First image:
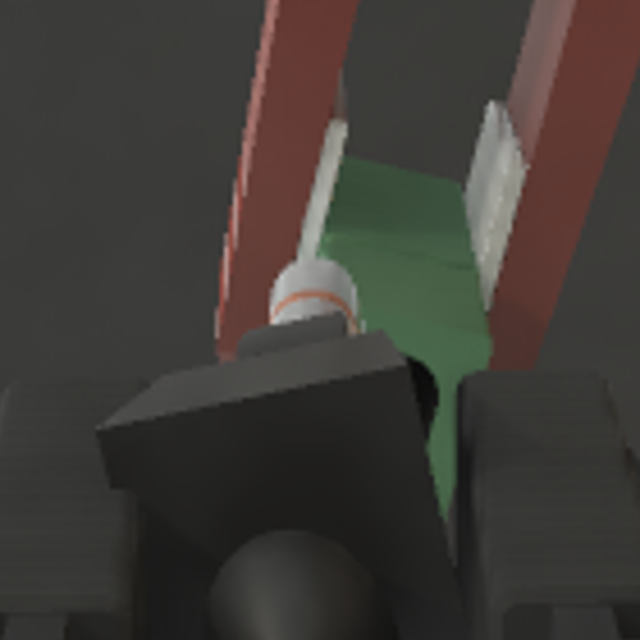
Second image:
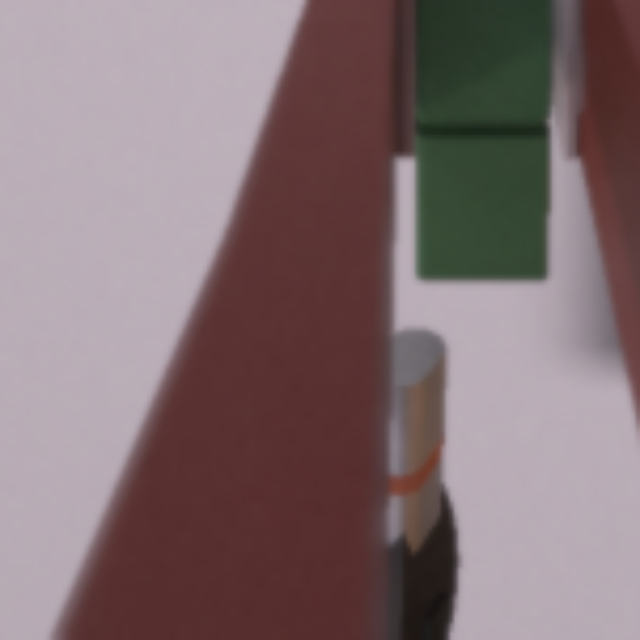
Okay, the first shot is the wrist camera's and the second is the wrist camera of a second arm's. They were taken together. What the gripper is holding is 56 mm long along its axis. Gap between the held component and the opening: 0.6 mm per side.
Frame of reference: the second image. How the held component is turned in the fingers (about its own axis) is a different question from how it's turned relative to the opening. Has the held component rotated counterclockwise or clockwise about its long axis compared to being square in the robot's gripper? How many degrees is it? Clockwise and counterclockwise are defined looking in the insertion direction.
Counterclockwise, 12 deg

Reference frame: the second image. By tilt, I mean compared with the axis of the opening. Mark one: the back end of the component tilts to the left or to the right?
left

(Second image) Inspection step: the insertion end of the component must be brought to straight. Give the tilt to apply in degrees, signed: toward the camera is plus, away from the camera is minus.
3°

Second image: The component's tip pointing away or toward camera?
away
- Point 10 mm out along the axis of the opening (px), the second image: (478, 337)
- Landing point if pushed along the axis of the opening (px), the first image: (319, 288)
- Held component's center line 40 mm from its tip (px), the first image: (308, 564)
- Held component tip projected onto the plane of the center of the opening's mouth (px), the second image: (408, 286)
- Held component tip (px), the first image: (320, 321)
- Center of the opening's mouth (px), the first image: (384, 420)
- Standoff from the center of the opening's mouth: 6 mm

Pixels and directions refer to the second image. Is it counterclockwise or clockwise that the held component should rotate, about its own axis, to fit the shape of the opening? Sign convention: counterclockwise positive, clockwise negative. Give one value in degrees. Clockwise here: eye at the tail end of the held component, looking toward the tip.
-26
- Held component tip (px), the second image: (408, 355)
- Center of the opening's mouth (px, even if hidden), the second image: (478, 230)
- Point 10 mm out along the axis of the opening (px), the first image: (389, 481)
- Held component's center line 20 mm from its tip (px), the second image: (399, 584)

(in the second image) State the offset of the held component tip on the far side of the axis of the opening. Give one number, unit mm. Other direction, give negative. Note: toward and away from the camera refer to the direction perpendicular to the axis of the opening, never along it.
-8
